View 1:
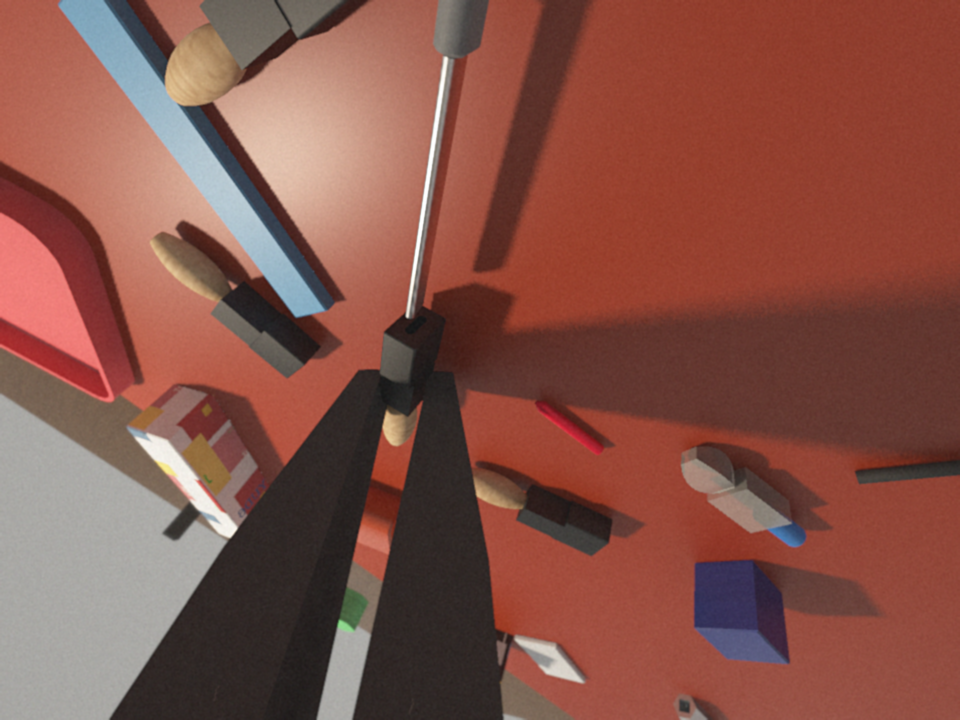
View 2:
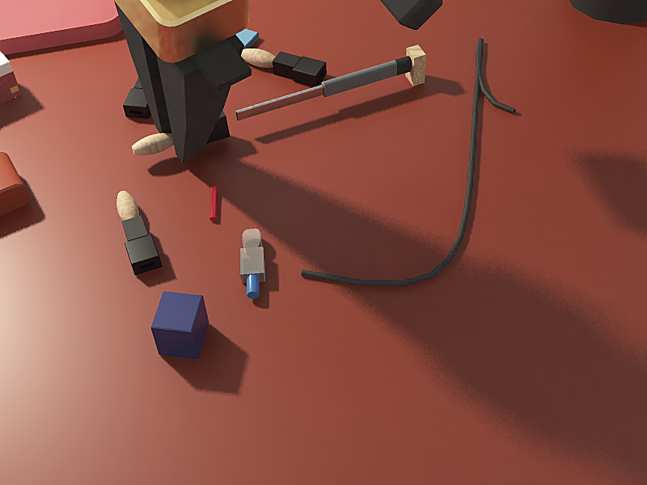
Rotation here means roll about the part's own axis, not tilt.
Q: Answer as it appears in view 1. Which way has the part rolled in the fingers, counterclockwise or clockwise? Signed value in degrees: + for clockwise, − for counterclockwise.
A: 26
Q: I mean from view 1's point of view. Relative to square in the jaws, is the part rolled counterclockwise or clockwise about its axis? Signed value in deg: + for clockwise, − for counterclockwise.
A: 26
